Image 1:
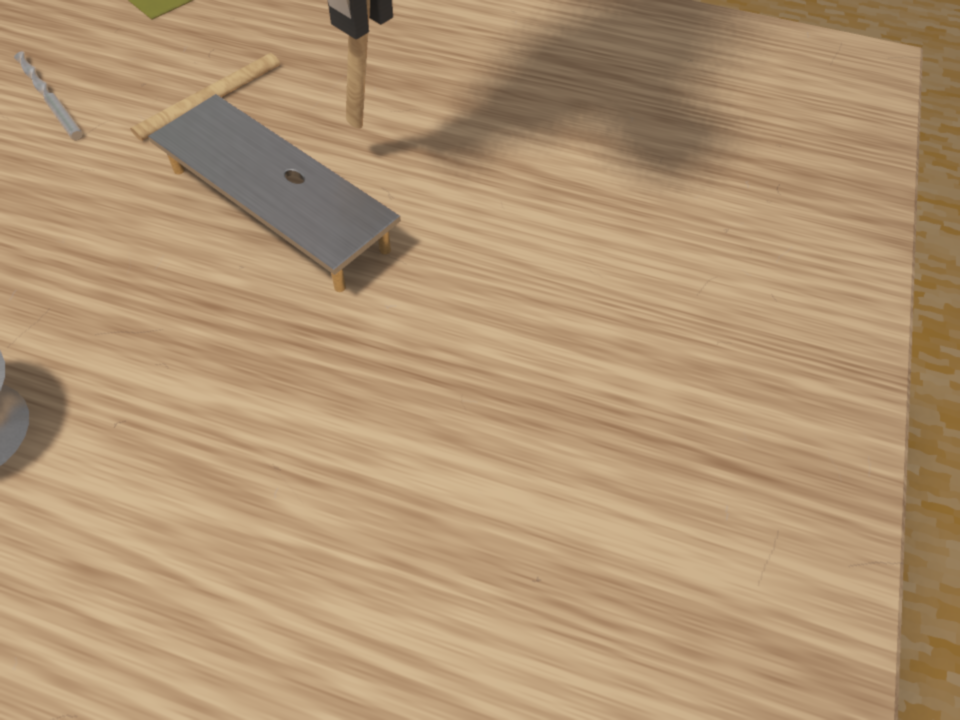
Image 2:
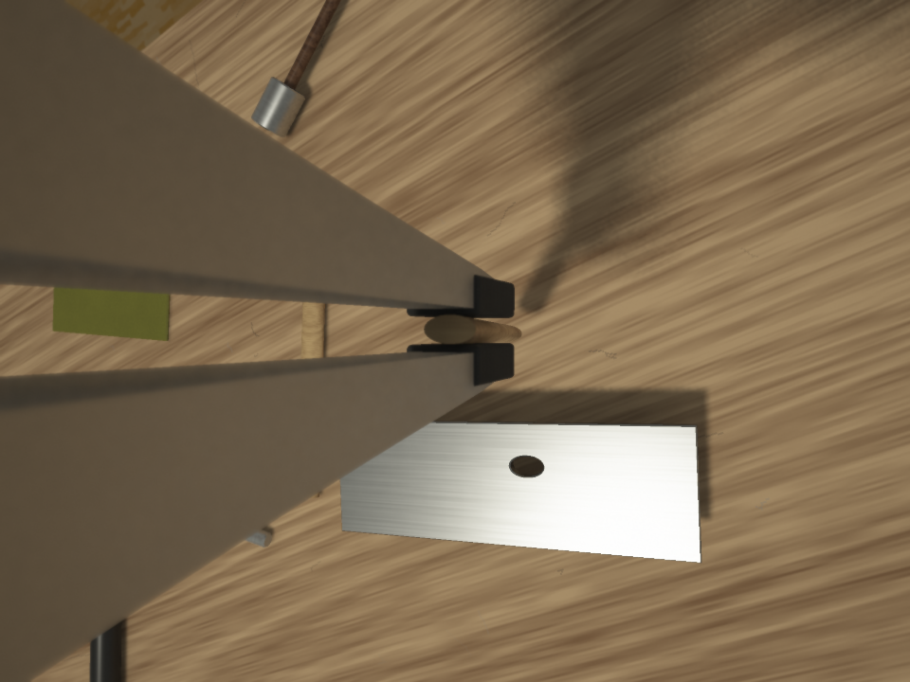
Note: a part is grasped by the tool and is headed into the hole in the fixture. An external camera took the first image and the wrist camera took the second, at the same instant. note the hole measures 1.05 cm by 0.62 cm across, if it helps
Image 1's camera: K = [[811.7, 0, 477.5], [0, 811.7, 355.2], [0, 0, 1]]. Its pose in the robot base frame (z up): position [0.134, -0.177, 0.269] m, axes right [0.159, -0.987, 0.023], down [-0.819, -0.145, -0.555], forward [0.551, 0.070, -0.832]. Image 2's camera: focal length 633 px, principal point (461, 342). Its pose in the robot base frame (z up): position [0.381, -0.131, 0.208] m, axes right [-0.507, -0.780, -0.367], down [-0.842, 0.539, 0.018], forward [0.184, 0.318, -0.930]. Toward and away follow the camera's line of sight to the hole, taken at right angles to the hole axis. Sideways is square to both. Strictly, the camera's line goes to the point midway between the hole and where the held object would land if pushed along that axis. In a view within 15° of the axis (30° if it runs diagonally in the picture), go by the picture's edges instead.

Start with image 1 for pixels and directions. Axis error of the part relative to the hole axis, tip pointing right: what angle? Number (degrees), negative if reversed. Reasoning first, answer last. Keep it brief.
Tip at (354, 121)
30 mm back along its center line: (356, 70)
If it were straight, that would be at (346, 64)
The difference has a component of 8.3 px right
At about 2.4 px/mm, that's 8.3 / 2.4 = 3.5 mm
Its back end leans asin(3.5 / 30) = 7° that way, so its tip points left
=> -7
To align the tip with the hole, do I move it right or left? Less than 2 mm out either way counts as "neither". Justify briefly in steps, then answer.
Tip at (354, 121), hole at (294, 176)
Gap along the axis ≈ 1.0 mm
Pushed straight in, it lands at (354, 123)
Its miss has a component of 68.4 px right
Scale that way ≈ 2.3 px/mm
Offset = 68.4 / 2.3 = 29.7 mm
=> Left
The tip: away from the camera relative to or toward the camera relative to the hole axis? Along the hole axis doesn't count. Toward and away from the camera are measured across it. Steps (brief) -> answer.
Image 1: tip at (354, 121), hole at (294, 176)
Image 2: tip at (506, 333), hole at (526, 466)
Let g be the gap along the axis, d the offset away from image 1's camera, and s the offset to the right in image 1
s ≈ 29.7 mm
In image 1 it looks 19.0 mm out along the axis: 0.73 g + 0.68 d - 0.04 s = 19.0
In image 2 it looks -35.7 mm across the axis (down is positive): -0.96 d - 0.28 s = -35.7
Solving: g = 1.1 mm, d = 28.5 mm
=> Away
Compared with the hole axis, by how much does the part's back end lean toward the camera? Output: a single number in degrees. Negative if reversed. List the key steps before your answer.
If it were straight, the part would be seen about 50° from end-on
It's seen about 43° from end-on
Its back end leans 50 - 43 = 7° toward the camera, so its tip points away from the camera
=> 7
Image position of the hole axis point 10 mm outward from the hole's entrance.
(290, 158)
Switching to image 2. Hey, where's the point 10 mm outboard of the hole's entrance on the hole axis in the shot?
(517, 473)
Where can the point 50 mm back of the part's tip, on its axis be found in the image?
(479, 331)
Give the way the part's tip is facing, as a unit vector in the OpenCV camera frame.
[0.19, 0.00, 0.98]
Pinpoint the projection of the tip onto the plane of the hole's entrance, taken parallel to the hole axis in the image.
(507, 333)
